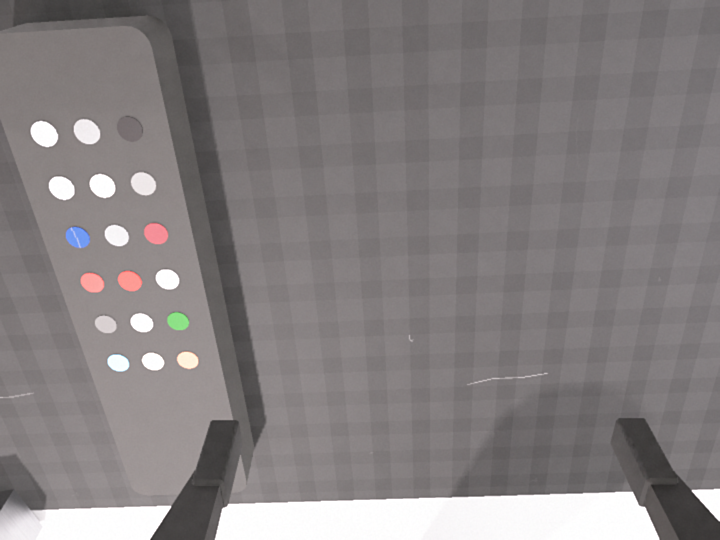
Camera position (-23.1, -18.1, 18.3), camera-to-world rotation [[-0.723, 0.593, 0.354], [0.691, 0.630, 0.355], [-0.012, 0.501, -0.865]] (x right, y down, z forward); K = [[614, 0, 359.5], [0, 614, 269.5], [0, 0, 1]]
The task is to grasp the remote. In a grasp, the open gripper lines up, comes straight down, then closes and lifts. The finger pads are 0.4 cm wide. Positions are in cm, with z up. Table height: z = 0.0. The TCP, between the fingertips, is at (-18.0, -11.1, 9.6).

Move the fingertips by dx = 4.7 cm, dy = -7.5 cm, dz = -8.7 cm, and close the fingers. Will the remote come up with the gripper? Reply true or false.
true

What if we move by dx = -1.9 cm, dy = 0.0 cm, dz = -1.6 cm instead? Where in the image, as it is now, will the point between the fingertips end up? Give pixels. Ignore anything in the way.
(488, 328)
